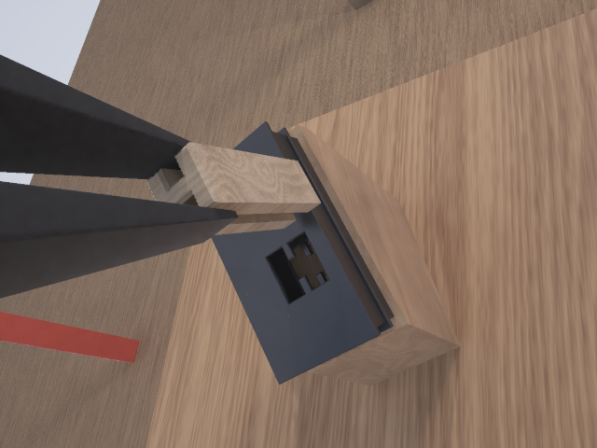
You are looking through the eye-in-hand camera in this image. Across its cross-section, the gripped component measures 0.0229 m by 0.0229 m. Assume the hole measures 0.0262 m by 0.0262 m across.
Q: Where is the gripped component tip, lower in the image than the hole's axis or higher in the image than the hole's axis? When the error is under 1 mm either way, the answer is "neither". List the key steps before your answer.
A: Leading end at (292, 195), hole at (295, 268)
Gap along the axis ≈ 8.5 mm
Pushed straight in, it lands at (300, 195)
Its miss has a component of 71.9 px up in the image
Scale that way ≈ 2.05 px/mm
Offset = 71.9 / 2.05 = 35.1 mm
=> Higher

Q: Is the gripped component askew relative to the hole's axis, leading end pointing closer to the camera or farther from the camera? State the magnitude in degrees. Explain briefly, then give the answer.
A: If it were straight, the gripped component would be seen about 31° from end-on
It's seen about 29° from end-on
Its back end leans 31 - 29 = 2° closer to the camera, so its leading end points farther from the camera
=> 2° farther

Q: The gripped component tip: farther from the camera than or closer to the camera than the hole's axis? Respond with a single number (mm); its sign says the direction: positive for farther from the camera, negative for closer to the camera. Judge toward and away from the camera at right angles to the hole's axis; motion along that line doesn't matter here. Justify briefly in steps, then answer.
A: Leading end at (292, 195), hole at (295, 268)
Gap along the axis ≈ 8.5 mm
Pushed straight in, it lands at (300, 195)
Its miss has a component of 9.8 px closer to the camera
Scale that way ≈ 1.77 px/mm
Offset = 9.8 / 1.77 = 5.5 mm
=> -5.5
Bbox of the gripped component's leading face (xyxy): [268, 164, 316, 224]
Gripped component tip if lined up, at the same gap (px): (286, 270)
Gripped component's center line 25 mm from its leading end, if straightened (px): (261, 192)
